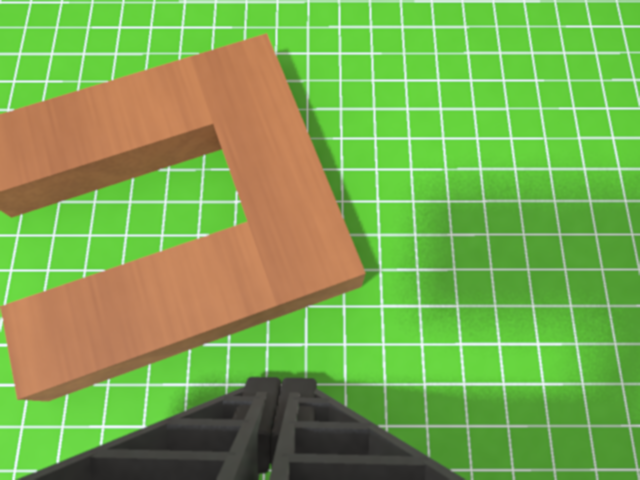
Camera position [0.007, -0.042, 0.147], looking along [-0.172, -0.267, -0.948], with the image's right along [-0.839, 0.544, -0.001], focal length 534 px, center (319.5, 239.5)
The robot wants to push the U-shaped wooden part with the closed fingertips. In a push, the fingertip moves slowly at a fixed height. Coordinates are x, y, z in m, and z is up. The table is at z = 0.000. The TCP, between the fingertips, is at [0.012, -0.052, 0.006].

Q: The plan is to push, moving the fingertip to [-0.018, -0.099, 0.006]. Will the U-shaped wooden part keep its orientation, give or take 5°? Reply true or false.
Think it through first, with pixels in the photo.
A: The push goes from [281, 394] to [283, 192].
In the photo, it goes mostly up.
The center of mass is at [181, 200].
The push's line passes right of the center of mass.
Pushing up, right of the center of mass, turns it counterclockwise.
Answer: false
